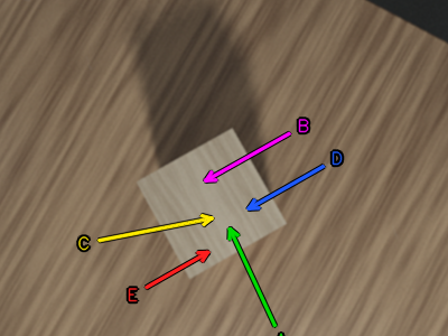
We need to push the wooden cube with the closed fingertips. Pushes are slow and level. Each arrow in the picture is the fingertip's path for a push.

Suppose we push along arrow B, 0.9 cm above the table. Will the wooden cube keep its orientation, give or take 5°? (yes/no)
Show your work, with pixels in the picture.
The push goes from (289, 133) to (205, 180).
In the picture, it goes mostly left.
The center of mass is at (215, 203).
The push's line passes above the center of mass.
Pushing left, above the center of mass, turns it counterclockwise.
Answer: no
